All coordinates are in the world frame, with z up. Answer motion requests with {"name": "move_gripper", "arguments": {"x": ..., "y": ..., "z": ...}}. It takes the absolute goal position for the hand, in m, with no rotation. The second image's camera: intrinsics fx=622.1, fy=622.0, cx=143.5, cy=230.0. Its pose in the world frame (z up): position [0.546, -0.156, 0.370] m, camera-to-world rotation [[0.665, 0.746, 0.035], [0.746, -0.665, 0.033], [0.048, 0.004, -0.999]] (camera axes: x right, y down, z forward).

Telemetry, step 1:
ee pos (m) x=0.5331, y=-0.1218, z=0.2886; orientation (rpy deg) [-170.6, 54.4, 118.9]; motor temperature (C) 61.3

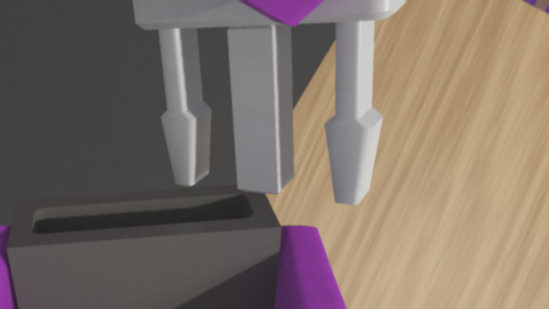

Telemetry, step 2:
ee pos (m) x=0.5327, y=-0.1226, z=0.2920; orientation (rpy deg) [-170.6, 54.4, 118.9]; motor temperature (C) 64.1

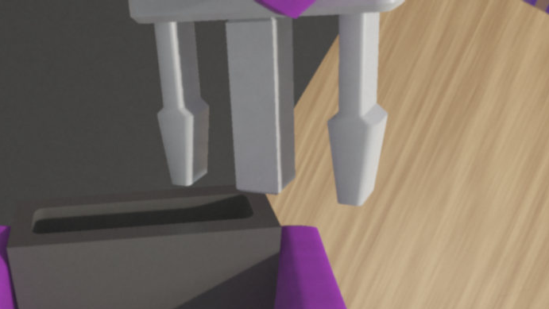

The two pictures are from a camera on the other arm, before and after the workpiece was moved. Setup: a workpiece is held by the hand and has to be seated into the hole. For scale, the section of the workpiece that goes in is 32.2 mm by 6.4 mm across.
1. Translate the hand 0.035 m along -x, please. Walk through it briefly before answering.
Now at x=0.5327, y=-0.1226, z=0.2920
Move by x=-0.0350, y=0.0000, z=0.0000
x: 0.5327 - 0.0350 = 0.4977
y: -0.1226 + 0.0000 = -0.1226
z: 0.2920 + 0.0000 = 0.2920
=> {"name": "move_gripper", "arguments": {"x": 0.4977, "y": -0.1226, "z": 0.2920}}
